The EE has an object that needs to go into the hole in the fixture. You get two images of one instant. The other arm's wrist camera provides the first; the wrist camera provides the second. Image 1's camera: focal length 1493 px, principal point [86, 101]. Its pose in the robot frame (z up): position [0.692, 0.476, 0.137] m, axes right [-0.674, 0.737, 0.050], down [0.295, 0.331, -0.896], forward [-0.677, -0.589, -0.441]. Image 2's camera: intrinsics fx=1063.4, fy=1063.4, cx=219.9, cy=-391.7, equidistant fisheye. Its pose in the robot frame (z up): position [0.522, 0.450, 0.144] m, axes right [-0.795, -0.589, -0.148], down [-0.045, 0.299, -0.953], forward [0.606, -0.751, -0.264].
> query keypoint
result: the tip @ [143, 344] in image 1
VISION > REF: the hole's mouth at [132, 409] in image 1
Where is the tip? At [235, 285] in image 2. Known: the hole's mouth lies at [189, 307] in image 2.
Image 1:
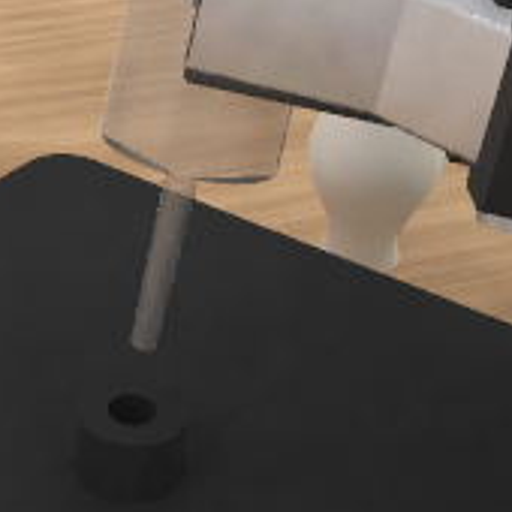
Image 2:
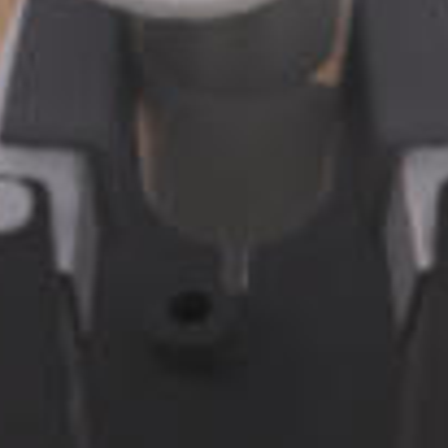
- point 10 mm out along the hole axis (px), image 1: [138, 334]
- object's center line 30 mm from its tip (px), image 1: [201, 95]
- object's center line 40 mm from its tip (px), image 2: [239, 72]
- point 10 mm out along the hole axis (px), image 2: [175, 258]
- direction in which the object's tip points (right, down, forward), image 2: [0.00, 0.92, 0.39]
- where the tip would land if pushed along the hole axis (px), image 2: [240, 305]
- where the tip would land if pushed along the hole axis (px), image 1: [140, 376]

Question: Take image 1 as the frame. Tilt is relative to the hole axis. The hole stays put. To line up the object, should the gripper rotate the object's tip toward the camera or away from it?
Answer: Rotate the tip 8.3° away from the camera.

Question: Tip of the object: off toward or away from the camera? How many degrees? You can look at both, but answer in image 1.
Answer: Toward, 8.3°

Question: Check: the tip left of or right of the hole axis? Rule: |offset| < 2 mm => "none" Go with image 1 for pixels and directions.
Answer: none

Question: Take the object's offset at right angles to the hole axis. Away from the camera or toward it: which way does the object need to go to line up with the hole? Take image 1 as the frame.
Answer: toward

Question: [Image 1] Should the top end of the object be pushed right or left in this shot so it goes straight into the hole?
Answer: Left.
